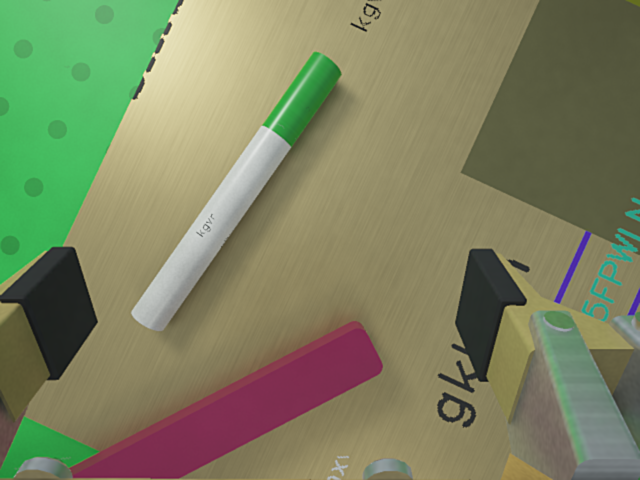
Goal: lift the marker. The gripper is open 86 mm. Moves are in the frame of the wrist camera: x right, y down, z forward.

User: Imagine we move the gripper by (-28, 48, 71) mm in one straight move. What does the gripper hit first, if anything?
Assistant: Nothing

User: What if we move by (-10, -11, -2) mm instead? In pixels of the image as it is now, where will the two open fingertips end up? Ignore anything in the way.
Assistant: (37, 239) and (417, 240)

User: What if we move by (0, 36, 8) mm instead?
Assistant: (105, 426) and (450, 428)

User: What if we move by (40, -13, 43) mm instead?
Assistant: (279, 231) and (540, 233)

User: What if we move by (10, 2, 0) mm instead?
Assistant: (131, 295) and (504, 296)

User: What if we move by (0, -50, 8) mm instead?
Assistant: (104, 80) and (451, 82)

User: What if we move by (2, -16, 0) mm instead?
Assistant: (94, 216) and (467, 218)

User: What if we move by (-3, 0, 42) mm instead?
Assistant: (148, 272) and (411, 273)
